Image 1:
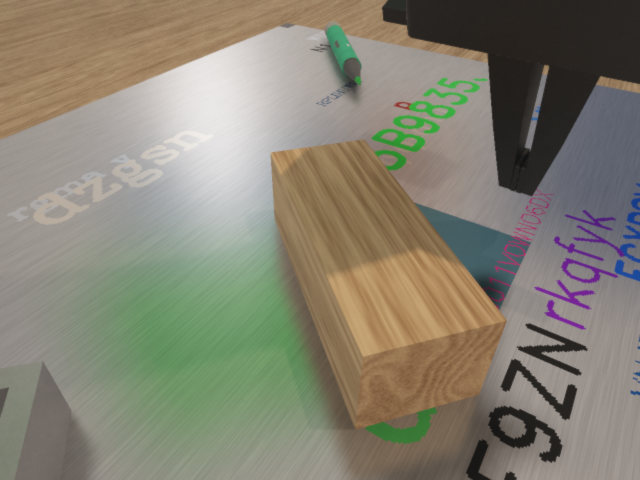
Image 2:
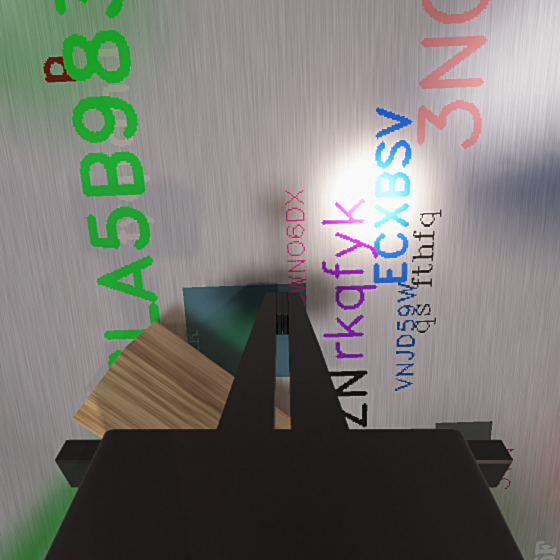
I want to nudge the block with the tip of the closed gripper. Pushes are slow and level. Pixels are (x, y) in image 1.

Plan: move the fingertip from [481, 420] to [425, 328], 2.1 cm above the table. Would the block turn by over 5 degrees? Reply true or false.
false
